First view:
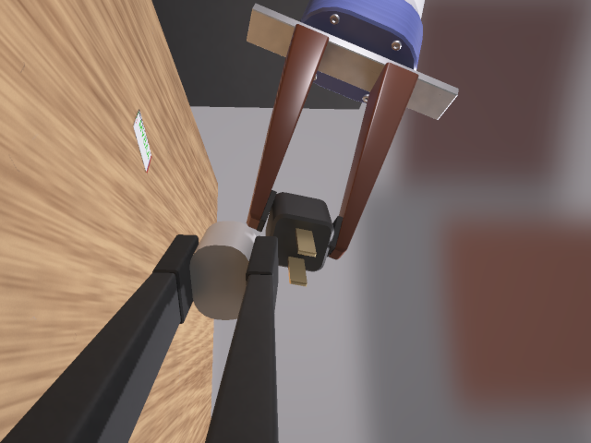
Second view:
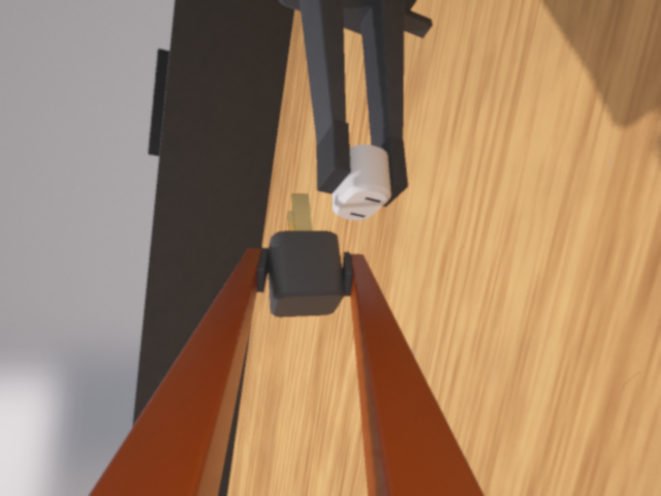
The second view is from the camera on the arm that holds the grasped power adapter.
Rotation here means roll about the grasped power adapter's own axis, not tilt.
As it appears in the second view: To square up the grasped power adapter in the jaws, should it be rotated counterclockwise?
Yes
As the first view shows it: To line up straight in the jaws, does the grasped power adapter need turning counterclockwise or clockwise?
Clockwise
